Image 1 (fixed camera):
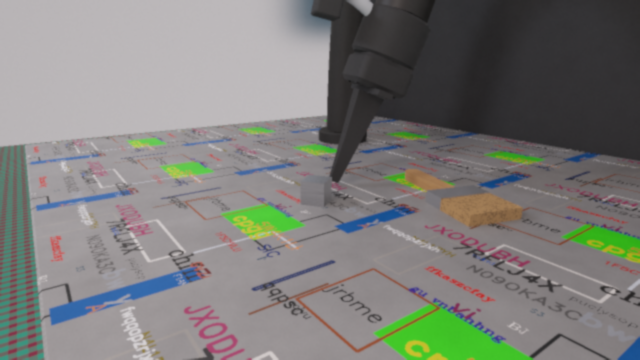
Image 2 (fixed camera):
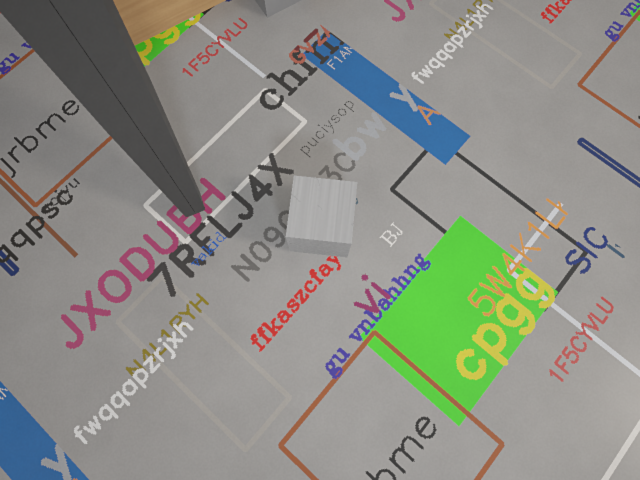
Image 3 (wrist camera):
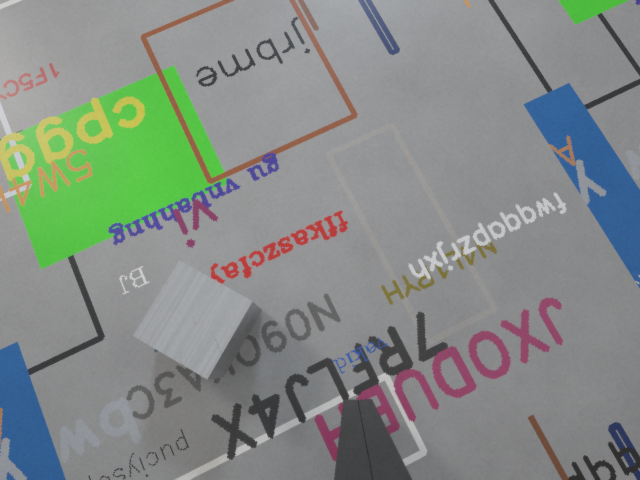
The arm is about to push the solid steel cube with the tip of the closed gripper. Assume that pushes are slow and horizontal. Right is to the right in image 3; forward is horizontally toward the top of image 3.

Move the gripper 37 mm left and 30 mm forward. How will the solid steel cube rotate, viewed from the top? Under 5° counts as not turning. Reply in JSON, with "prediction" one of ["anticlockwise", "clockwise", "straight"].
{"prediction": "anticlockwise"}
